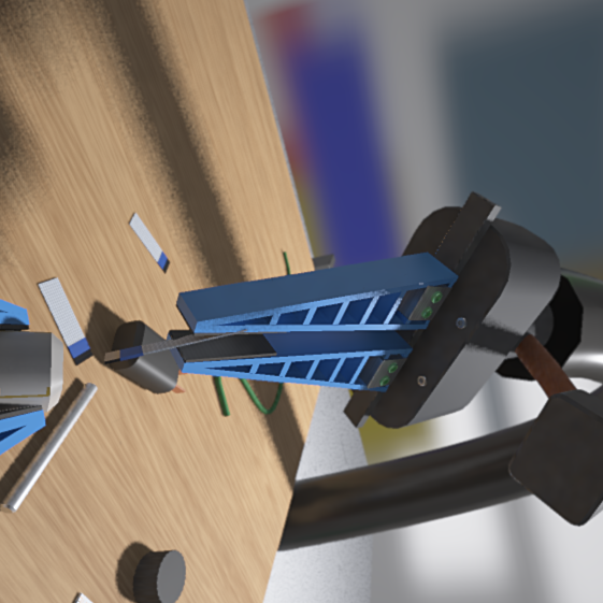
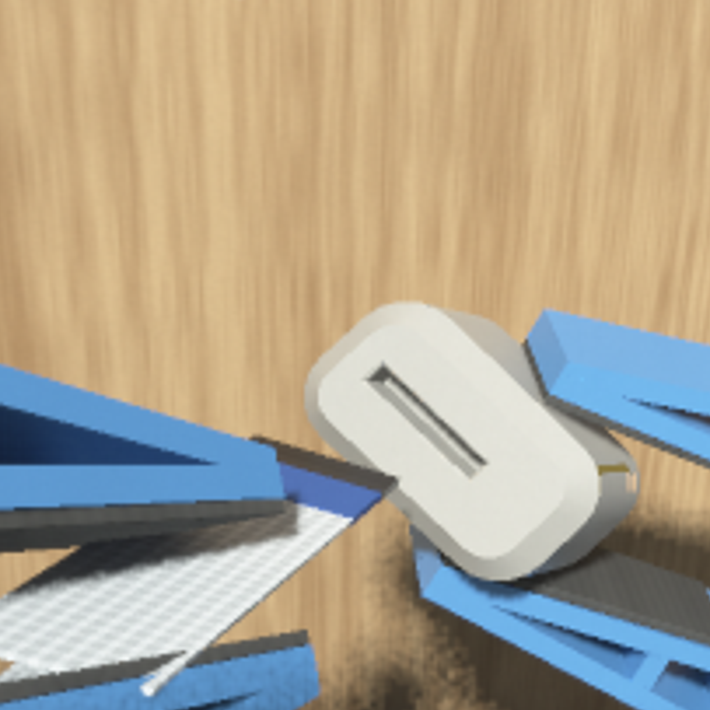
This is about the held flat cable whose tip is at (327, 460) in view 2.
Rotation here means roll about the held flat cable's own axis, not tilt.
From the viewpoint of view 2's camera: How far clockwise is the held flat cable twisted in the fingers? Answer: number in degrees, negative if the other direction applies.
30
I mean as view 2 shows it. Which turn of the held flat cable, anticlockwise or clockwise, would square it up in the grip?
anticlockwise
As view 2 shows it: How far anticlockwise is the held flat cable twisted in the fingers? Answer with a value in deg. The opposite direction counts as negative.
-30
